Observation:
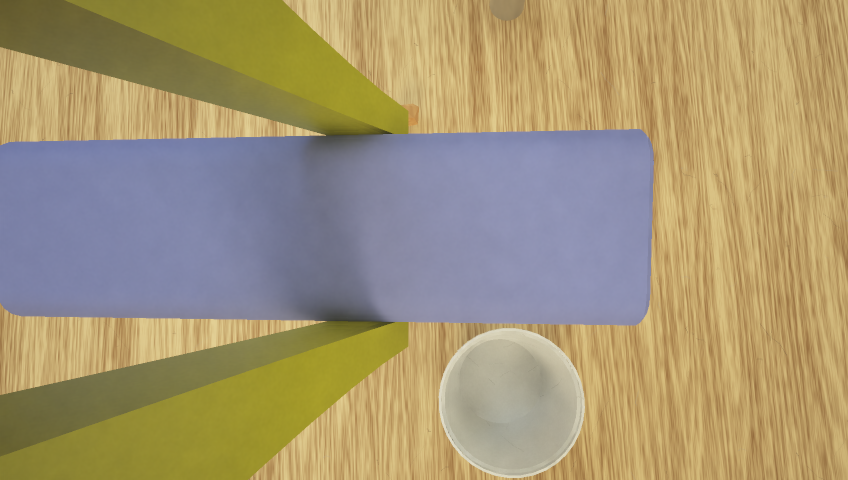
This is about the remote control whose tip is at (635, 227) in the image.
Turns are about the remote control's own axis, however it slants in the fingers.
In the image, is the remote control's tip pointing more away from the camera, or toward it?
away
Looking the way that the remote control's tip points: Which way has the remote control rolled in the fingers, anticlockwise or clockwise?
clockwise
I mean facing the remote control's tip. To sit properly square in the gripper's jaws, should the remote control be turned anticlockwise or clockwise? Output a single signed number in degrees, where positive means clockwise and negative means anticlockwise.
4
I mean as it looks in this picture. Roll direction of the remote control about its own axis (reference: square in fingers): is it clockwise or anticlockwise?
clockwise
